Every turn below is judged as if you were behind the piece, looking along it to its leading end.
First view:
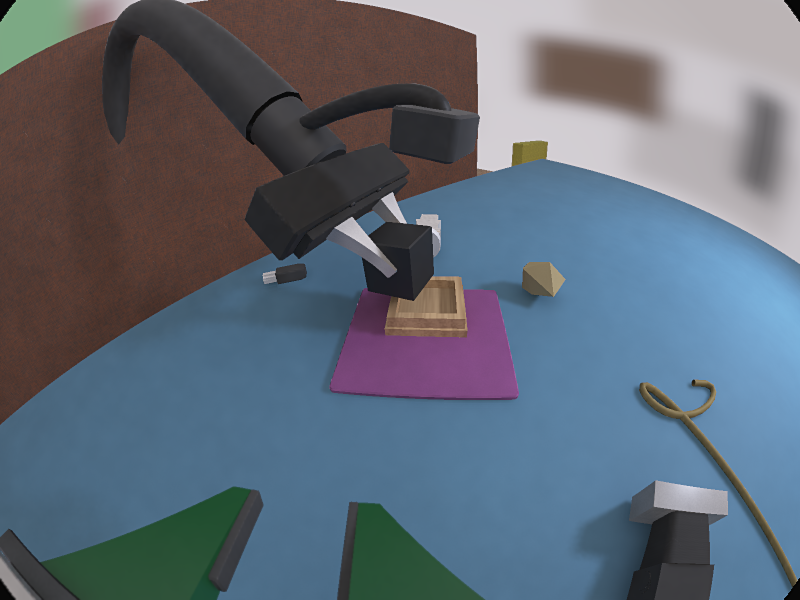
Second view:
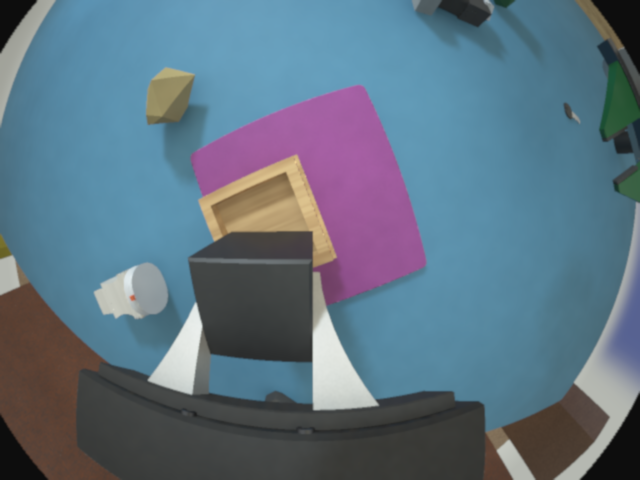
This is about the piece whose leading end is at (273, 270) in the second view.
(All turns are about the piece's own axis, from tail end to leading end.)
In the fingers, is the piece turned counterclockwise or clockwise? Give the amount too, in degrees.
0 deg
